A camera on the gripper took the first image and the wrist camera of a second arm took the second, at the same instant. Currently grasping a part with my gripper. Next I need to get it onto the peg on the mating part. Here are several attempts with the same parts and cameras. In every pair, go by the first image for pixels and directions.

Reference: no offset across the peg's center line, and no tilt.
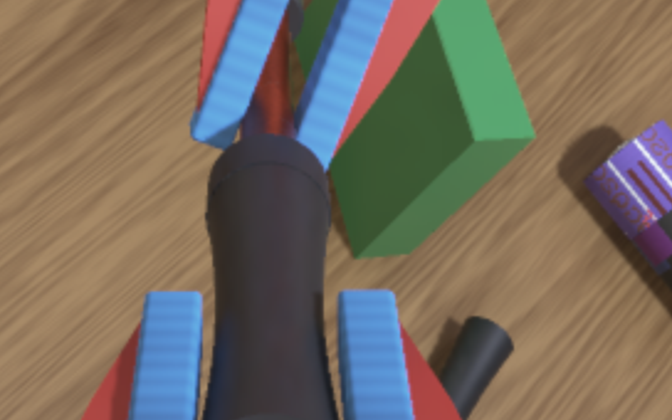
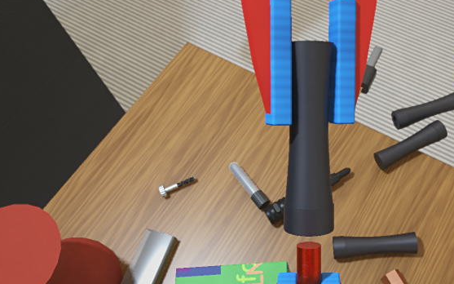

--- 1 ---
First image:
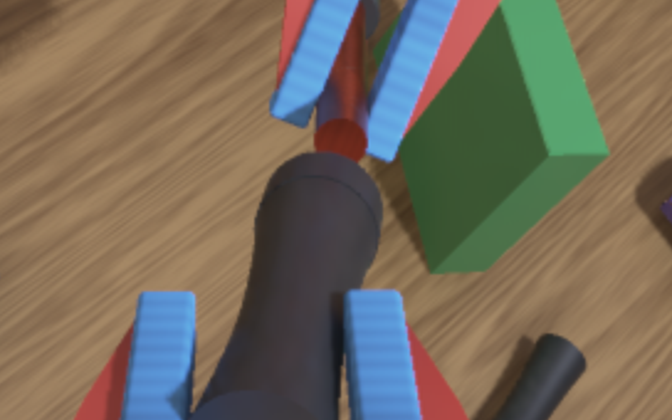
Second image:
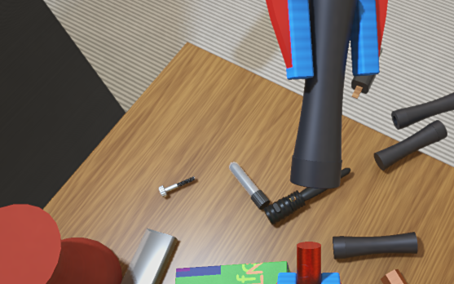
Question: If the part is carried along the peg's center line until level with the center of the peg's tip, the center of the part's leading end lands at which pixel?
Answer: (325, 145)
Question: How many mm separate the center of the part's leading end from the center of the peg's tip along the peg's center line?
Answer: 20.6 mm
